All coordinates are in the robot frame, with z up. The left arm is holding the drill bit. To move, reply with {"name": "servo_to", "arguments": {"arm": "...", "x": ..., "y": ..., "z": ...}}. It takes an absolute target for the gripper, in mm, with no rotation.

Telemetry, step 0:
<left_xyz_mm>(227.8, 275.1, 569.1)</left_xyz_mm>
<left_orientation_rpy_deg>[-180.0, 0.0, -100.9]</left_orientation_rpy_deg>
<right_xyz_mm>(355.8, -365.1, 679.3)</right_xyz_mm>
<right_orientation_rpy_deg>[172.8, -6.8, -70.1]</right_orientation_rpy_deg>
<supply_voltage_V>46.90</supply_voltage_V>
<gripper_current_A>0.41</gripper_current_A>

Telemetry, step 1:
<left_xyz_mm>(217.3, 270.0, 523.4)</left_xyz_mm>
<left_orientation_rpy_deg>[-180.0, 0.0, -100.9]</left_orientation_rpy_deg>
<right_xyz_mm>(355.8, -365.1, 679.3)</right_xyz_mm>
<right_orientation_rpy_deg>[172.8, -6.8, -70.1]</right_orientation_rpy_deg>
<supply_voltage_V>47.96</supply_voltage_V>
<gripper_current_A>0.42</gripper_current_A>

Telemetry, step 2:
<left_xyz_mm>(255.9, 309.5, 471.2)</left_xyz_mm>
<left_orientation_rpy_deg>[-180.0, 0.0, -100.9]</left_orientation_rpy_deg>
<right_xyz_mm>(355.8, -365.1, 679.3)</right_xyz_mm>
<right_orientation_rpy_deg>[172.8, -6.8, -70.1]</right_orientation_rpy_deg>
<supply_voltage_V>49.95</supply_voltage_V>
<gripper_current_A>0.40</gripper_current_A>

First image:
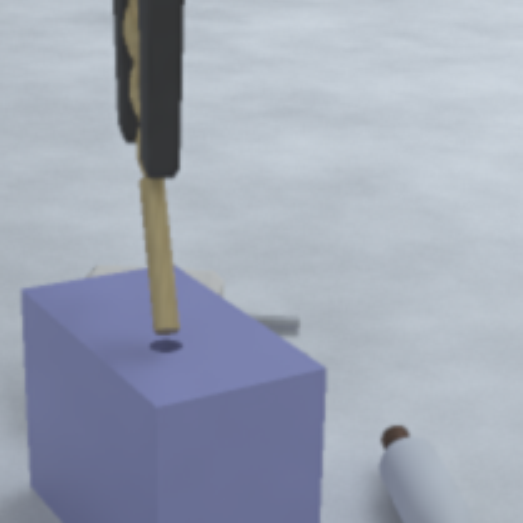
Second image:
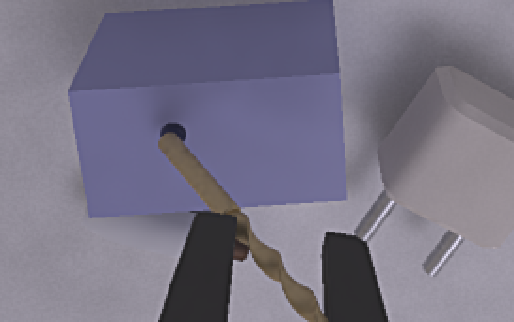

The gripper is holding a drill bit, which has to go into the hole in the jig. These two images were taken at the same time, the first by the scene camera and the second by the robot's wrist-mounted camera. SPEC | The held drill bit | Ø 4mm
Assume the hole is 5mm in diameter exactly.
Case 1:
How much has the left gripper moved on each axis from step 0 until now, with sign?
(28.1, 34.4, -97.9)
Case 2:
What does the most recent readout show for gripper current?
0.40 A
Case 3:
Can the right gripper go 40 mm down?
{"name": "servo_to", "arguments": {"arm": "right", "x": 355.8, "y": -365.1, "z": 639.3}}
